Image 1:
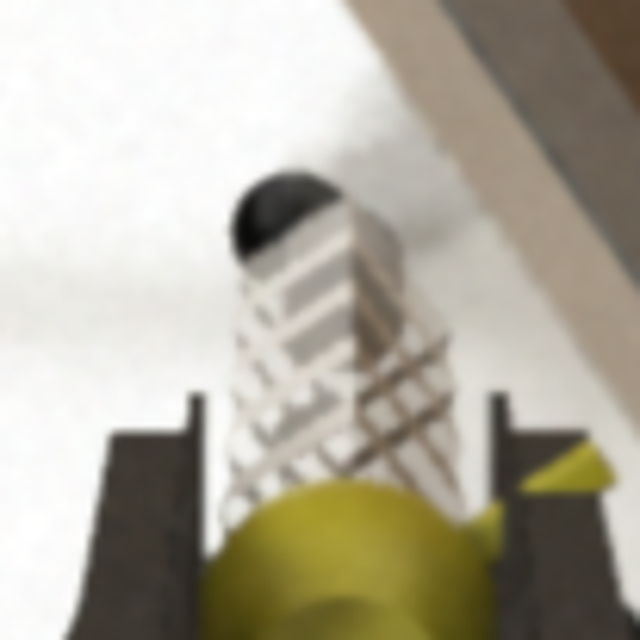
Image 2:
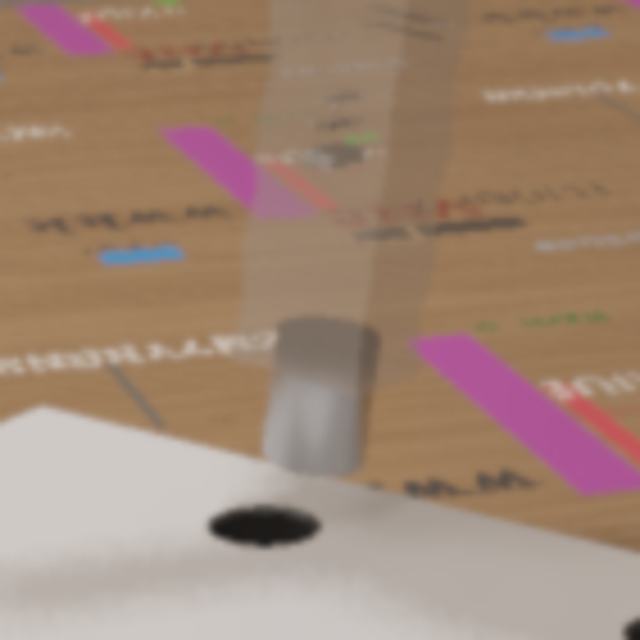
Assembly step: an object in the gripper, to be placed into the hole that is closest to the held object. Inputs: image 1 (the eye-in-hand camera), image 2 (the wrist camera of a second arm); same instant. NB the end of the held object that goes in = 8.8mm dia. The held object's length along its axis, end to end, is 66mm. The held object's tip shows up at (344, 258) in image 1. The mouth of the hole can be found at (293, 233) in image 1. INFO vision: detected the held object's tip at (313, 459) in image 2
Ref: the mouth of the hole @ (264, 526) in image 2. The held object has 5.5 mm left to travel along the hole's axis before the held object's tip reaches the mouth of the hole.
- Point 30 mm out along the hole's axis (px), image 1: (239, 377)
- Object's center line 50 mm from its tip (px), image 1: (346, 557)
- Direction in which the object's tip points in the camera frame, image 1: [0.00, -0.23, 0.97]
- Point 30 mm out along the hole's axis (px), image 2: (264, 185)
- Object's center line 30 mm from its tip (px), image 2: (356, 115)
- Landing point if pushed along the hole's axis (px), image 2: (312, 519)
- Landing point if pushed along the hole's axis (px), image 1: (351, 234)

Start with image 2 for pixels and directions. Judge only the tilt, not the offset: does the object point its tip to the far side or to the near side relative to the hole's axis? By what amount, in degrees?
Near side, 1°

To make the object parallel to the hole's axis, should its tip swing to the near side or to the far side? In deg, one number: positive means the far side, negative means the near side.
1
